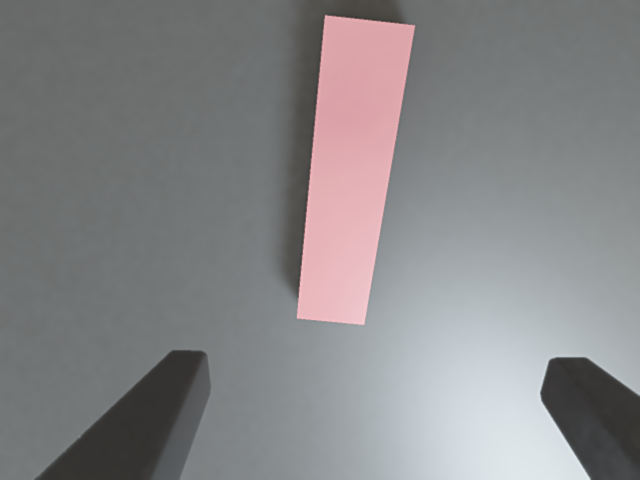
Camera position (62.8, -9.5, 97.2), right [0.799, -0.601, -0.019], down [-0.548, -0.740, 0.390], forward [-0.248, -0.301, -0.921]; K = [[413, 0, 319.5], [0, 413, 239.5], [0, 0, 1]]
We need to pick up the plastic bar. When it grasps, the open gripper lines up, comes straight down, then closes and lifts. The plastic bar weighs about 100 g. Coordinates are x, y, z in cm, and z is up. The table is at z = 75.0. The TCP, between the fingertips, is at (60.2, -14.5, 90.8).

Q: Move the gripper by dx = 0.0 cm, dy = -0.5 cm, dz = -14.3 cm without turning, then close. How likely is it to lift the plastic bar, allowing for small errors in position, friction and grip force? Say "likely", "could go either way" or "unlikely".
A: could go either way
